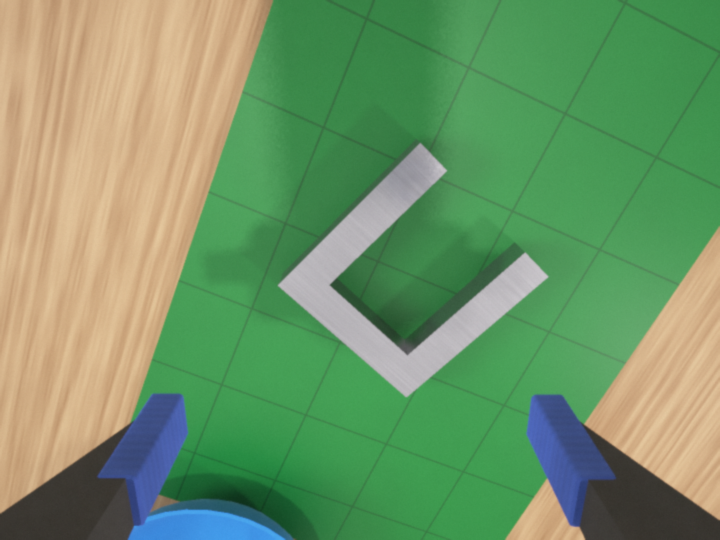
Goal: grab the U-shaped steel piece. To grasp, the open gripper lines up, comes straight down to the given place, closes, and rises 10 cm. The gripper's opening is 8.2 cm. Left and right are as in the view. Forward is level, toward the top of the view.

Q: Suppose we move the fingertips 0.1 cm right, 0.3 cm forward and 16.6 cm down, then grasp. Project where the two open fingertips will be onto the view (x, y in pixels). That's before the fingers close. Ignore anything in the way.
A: (282, 224) and (435, 225)

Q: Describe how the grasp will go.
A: It swings in the fingers, since they grip too far from its center of mass.

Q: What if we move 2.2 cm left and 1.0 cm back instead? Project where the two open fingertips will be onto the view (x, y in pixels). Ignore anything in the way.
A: (101, 447) and (434, 448)

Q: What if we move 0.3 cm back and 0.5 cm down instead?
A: (193, 414) and (521, 415)

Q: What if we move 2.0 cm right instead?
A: (268, 414) and (610, 415)

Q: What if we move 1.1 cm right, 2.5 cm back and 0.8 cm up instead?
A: (232, 523) and (571, 524)

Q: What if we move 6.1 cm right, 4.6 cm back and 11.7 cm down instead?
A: (400, 350) and (570, 350)

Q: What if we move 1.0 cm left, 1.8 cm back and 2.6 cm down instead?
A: (187, 414) and (463, 415)

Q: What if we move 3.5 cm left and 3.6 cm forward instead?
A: (6, 273) and (384, 275)
